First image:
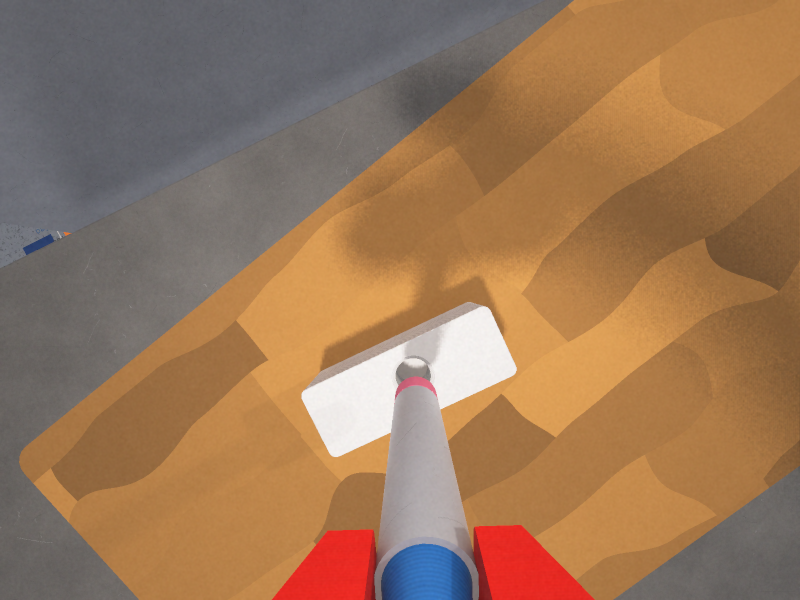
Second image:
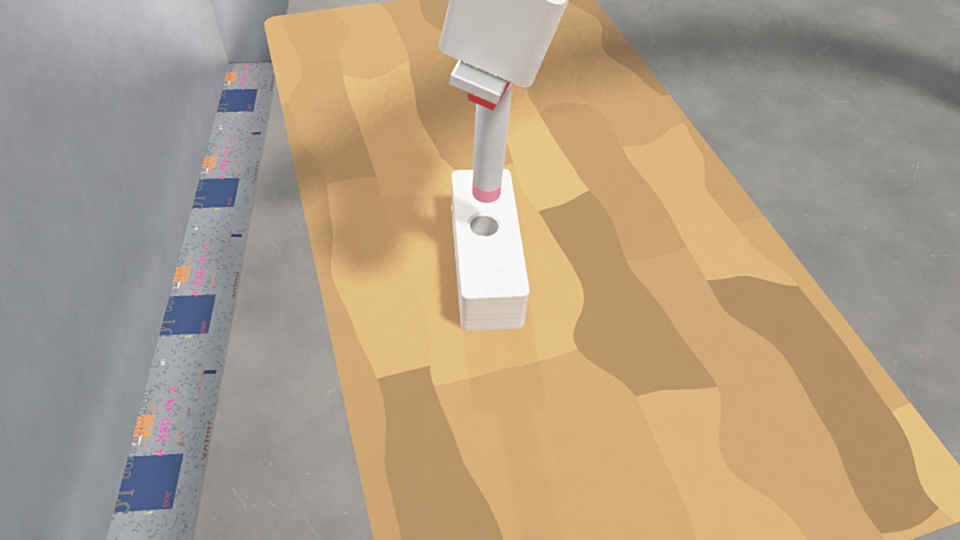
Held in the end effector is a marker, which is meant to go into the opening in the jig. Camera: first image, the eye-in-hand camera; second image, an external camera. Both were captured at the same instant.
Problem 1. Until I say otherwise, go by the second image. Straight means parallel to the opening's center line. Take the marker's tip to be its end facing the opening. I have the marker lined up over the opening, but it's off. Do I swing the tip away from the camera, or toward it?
Toward the camera.
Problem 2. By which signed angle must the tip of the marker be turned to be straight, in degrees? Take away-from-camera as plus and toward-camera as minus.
-2°
